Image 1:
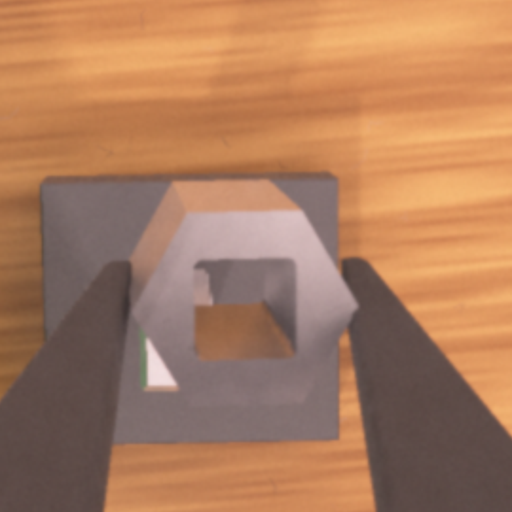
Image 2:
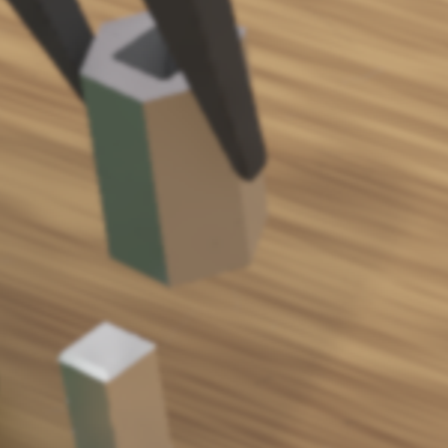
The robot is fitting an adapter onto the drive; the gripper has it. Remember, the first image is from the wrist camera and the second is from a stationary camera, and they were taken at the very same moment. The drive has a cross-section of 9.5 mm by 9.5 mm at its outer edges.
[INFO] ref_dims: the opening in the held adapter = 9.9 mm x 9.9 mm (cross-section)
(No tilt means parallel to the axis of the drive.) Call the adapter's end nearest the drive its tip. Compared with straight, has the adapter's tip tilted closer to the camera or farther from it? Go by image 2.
Farther from the camera.
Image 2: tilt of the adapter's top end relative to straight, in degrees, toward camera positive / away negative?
+3°
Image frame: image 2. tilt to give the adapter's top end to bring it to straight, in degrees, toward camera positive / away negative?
-3°
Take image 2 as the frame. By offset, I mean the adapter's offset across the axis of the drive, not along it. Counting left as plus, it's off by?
-13.2 mm
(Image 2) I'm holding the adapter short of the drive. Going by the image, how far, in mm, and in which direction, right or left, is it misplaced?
13.2 mm, right
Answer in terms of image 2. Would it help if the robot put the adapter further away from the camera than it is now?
No
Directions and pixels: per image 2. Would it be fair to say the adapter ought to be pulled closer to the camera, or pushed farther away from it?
pulled
